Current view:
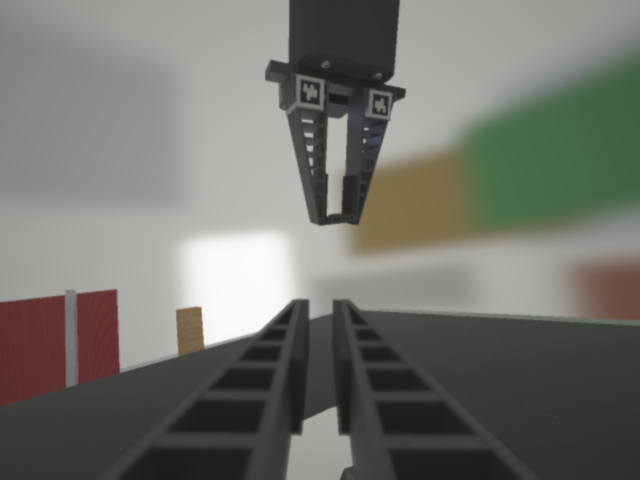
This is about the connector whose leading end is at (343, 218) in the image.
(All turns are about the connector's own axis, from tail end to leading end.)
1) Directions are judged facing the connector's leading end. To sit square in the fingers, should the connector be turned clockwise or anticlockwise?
Clockwise

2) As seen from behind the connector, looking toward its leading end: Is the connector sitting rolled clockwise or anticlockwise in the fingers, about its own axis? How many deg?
4 degrees clockwise
